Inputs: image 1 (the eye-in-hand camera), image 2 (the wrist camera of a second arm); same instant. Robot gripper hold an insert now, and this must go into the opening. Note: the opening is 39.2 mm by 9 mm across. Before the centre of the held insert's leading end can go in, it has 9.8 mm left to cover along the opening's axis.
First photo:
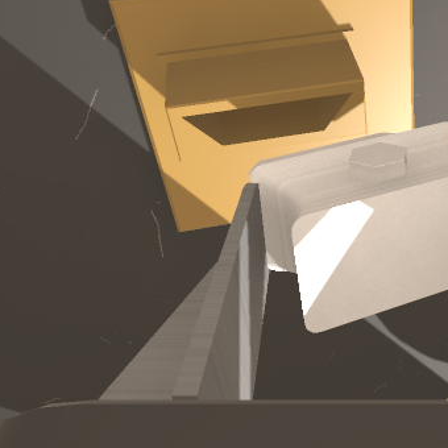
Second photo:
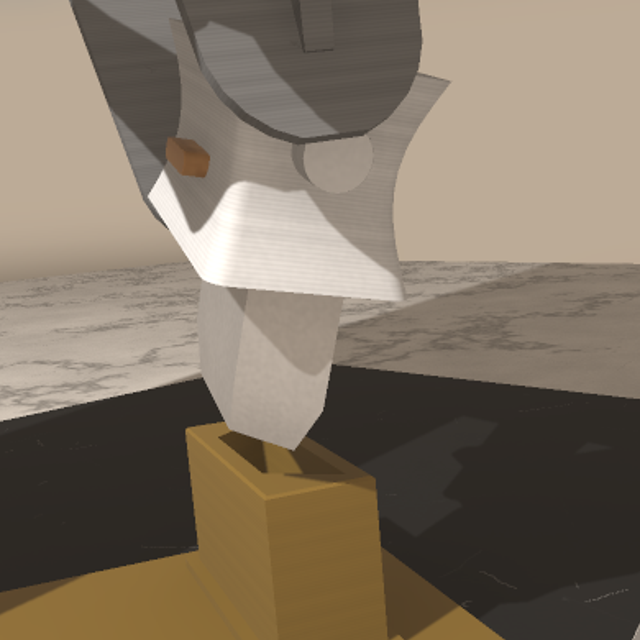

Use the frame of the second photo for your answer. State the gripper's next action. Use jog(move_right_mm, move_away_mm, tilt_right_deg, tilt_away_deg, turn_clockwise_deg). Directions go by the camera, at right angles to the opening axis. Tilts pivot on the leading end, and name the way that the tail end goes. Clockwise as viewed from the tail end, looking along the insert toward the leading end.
jog(3.3, 11.5, -13, 11, -2)
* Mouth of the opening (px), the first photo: (271, 121)
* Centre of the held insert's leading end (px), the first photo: (323, 159)
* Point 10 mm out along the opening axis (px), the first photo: (275, 144)
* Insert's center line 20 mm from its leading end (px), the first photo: (359, 192)
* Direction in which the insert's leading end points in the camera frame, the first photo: [-0.44, -0.42, 0.80]
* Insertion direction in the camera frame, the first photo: [-0.22, -0.62, 0.75]
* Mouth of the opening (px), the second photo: (268, 448)
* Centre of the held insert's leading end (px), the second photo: (239, 400)
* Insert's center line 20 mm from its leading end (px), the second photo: (262, 253)
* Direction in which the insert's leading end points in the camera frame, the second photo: [-0.19, 0.93, 0.31]
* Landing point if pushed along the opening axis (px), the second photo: (246, 472)
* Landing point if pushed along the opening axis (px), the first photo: (317, 137)
